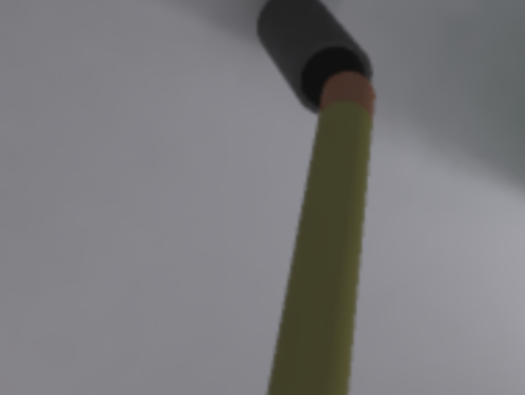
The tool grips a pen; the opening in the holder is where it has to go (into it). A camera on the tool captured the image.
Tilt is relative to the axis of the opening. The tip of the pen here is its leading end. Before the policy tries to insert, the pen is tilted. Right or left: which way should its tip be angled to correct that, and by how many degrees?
Left, 20 degrees
